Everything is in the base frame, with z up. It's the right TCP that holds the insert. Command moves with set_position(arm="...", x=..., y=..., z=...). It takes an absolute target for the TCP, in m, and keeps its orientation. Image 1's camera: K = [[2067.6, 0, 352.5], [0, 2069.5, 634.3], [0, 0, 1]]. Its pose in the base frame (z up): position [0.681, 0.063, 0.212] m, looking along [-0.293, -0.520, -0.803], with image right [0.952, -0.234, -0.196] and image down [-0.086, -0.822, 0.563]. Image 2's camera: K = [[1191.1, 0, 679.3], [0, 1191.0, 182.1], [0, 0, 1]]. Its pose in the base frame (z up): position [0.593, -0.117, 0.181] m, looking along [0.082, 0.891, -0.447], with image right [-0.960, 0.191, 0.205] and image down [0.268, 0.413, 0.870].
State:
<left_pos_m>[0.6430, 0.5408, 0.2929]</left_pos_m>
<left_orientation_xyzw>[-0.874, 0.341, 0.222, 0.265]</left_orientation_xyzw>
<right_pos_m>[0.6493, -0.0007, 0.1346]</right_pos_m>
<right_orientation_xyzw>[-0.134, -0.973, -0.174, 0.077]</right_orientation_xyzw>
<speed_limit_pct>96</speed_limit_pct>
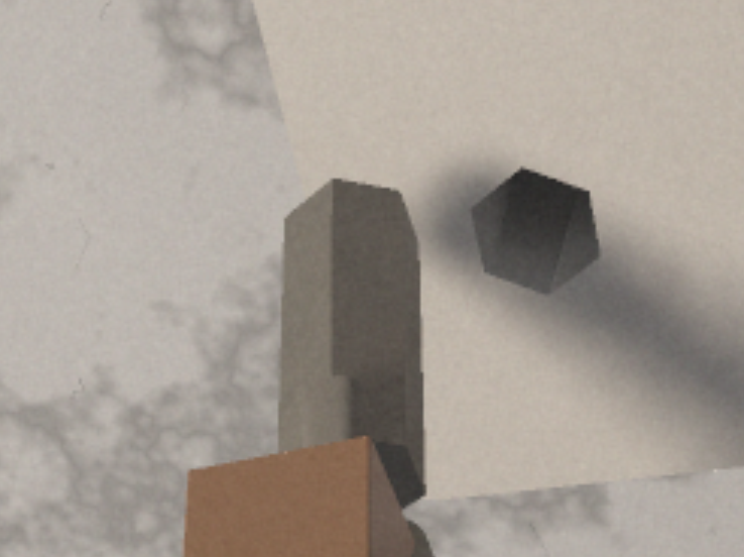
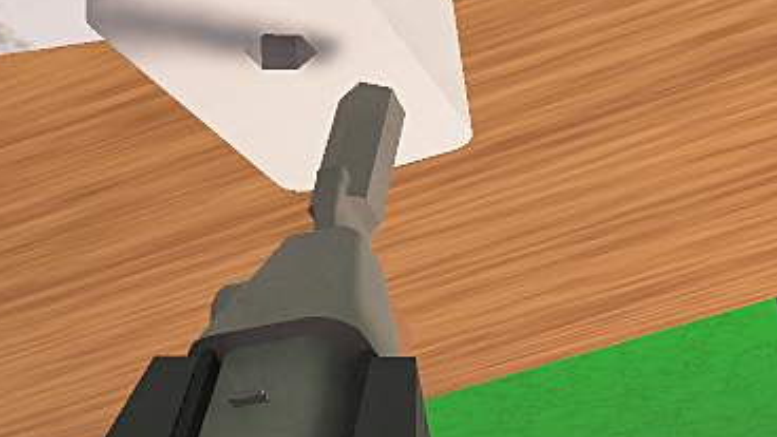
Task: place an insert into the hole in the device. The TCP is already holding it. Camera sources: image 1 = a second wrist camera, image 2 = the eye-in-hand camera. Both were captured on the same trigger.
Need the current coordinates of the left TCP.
[0.6430, 0.5408, 0.2929]
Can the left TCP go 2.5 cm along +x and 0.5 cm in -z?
set_position(arm="left", x=0.6680, y=0.5408, z=0.2879)
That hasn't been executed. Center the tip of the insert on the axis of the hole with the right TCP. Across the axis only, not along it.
set_position(arm="right", x=0.6592, y=-0.0064, z=0.1346)
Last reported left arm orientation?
[-0.874, 0.341, 0.222, 0.265]
